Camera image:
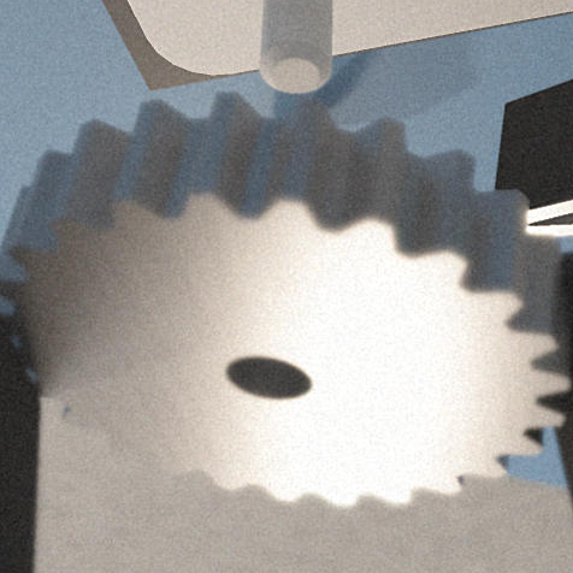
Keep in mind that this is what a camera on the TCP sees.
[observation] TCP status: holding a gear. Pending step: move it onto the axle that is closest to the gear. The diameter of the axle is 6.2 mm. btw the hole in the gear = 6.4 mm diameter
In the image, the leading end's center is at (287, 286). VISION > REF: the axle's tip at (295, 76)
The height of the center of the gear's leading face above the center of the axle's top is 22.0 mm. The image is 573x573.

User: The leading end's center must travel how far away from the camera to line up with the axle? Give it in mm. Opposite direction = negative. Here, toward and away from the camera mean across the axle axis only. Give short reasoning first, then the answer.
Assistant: Leading end at (287, 286), axle at (295, 76)
Gap along the axis ≈ 22.0 mm
Pushed straight on, it lands at (294, 70)
Its miss has a component of 5.9 px nearer to the camera
Scale that way ≈ 8.51 px/mm
Offset = 5.9 / 8.51 = 0.7 mm
=> 0.7
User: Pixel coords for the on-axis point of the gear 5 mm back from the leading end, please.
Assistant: (276, 344)
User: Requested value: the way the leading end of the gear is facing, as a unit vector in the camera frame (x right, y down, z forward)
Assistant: [0.16, -0.83, 0.54]
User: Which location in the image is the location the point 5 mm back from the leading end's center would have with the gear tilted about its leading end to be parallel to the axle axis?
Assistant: (285, 345)
